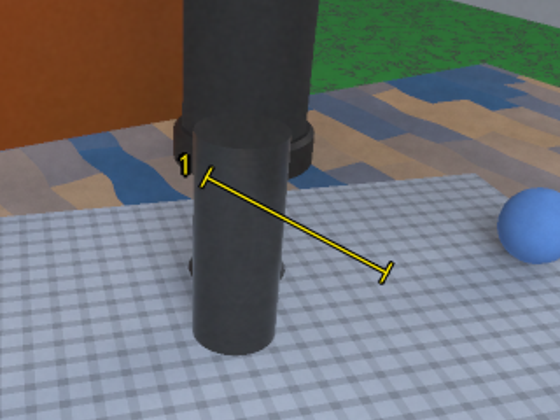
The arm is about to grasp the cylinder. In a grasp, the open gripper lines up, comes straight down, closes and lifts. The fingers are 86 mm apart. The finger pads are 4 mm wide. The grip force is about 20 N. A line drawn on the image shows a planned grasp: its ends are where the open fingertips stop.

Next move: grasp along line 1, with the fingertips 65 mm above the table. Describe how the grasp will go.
A finger hits the cylinder on the way in.
